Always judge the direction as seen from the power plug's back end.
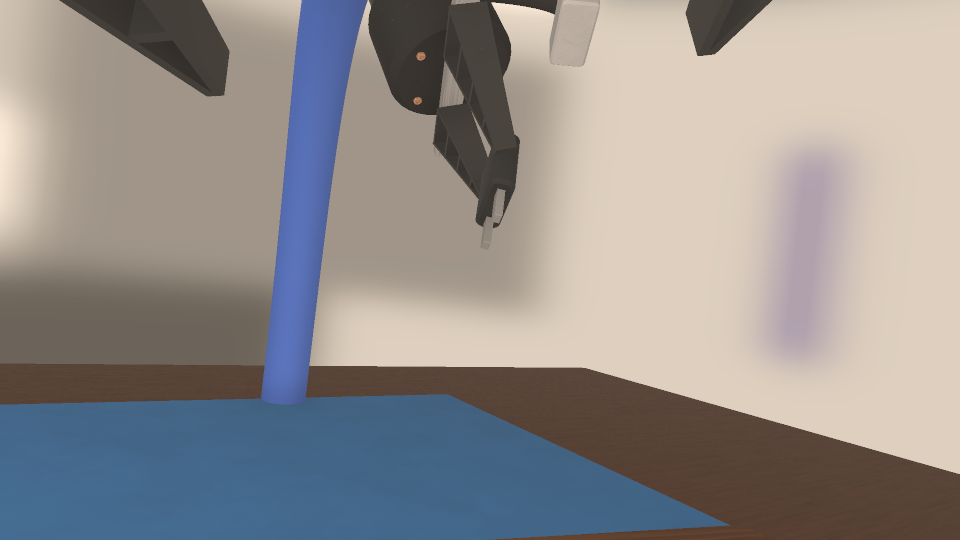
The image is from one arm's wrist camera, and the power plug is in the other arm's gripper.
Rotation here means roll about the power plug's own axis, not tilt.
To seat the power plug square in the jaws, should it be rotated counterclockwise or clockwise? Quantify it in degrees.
clockwise, 4°
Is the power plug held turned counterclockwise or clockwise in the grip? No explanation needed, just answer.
counterclockwise
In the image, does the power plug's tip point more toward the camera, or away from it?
toward
